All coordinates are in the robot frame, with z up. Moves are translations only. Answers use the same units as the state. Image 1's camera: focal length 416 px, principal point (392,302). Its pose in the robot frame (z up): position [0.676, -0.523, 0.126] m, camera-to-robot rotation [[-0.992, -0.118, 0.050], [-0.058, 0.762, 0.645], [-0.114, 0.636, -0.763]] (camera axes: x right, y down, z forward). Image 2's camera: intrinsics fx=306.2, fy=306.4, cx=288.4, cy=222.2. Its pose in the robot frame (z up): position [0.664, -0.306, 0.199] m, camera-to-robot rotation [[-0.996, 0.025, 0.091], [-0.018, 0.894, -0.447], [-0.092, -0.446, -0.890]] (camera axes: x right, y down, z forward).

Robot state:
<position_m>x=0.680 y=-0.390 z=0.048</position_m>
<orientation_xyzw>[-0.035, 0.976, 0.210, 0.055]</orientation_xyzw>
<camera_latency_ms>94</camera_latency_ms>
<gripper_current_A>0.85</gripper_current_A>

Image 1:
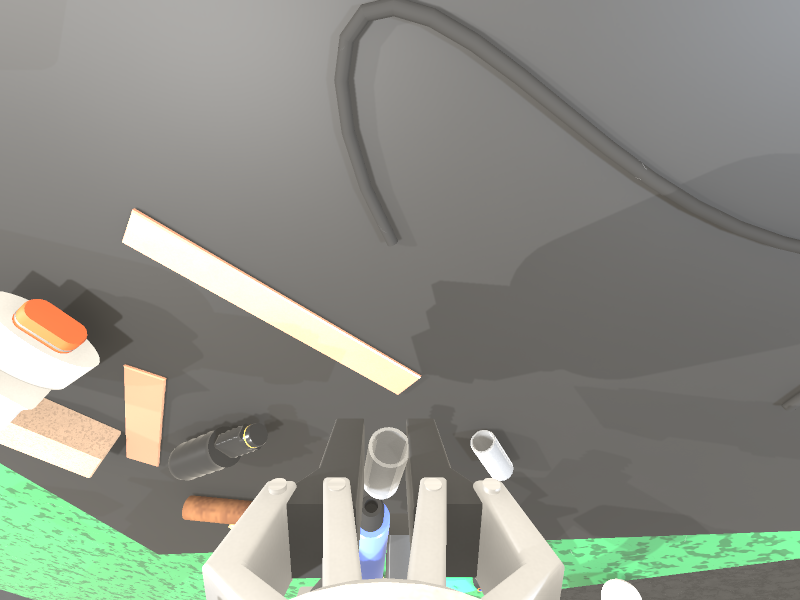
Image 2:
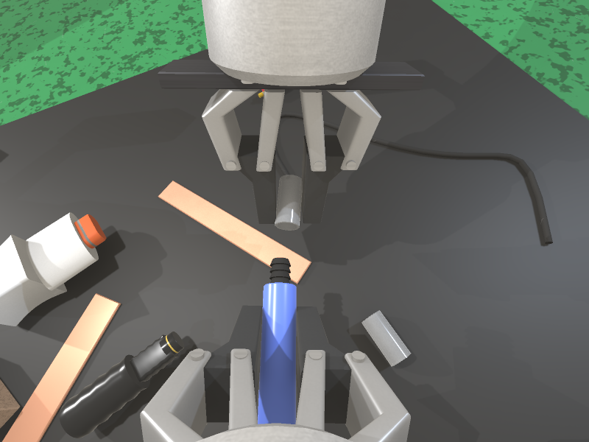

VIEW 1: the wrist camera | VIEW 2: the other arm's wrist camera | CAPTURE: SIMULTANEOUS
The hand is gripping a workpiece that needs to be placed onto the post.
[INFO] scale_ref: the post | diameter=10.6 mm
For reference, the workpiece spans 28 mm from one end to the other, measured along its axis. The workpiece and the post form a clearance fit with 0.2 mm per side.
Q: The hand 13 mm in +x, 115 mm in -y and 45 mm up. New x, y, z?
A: x=0.693 y=-0.505 z=0.093
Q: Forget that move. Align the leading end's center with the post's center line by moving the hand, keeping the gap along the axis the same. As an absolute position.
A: x=0.683 y=-0.390 z=0.050
